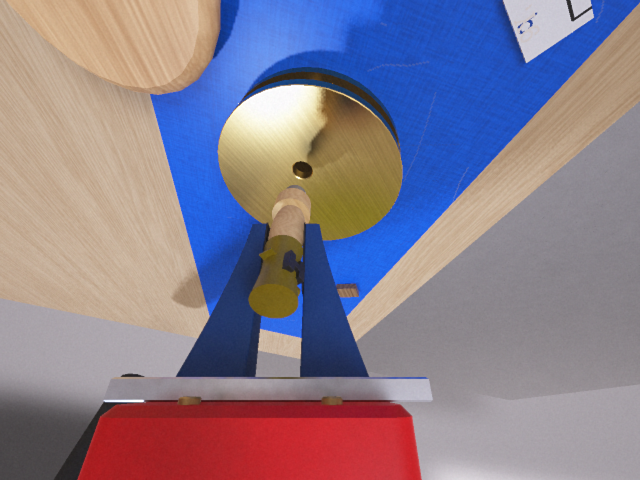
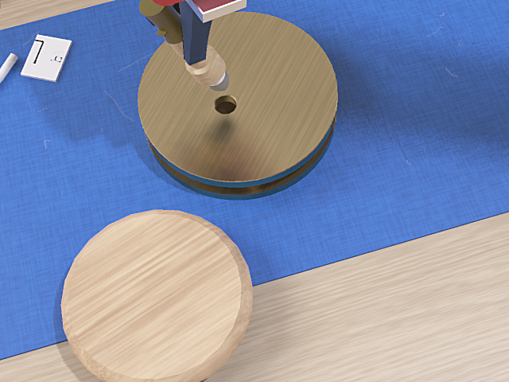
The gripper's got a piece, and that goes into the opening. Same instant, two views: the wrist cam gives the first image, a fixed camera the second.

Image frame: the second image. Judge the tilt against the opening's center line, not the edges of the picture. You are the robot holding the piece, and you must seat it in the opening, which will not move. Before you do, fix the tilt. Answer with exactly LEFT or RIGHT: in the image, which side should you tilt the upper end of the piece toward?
RIGHT
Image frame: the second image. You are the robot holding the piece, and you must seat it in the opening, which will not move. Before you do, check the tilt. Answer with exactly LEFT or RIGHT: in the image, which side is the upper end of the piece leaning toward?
LEFT
